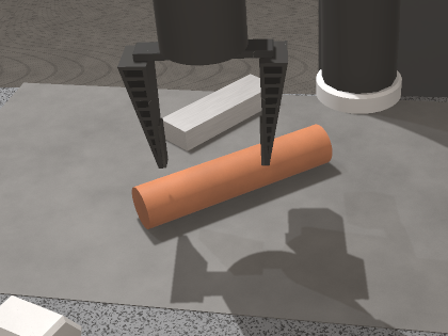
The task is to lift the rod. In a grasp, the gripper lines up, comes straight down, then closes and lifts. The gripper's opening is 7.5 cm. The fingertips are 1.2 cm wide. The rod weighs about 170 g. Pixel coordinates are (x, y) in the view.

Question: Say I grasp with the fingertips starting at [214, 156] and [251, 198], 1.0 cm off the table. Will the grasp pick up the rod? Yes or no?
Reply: Yes
